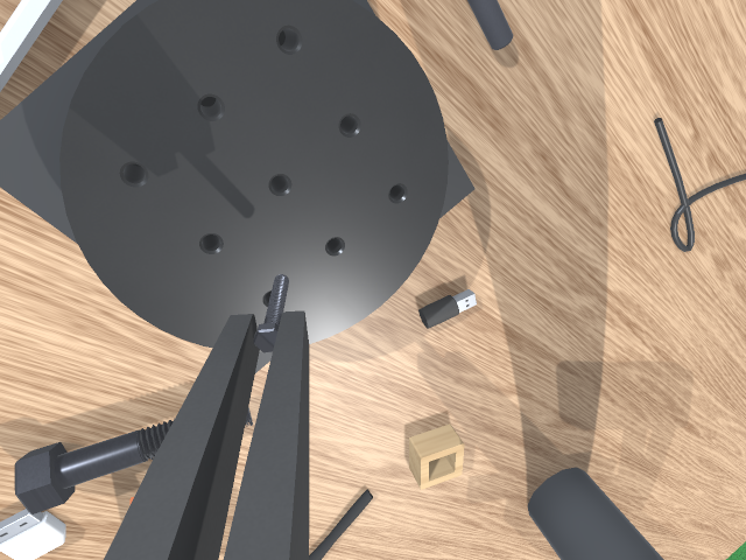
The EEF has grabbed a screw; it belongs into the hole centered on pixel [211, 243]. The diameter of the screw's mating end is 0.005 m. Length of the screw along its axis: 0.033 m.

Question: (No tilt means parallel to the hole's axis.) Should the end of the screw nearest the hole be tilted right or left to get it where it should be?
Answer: left
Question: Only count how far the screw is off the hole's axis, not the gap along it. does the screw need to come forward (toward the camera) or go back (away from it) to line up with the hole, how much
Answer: forward, 10.6 mm
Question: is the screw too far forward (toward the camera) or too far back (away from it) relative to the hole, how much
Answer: too far back, 10.6 mm
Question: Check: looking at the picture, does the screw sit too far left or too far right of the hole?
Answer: Too far right
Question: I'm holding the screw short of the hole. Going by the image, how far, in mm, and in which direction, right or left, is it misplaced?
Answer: 18.3 mm, right
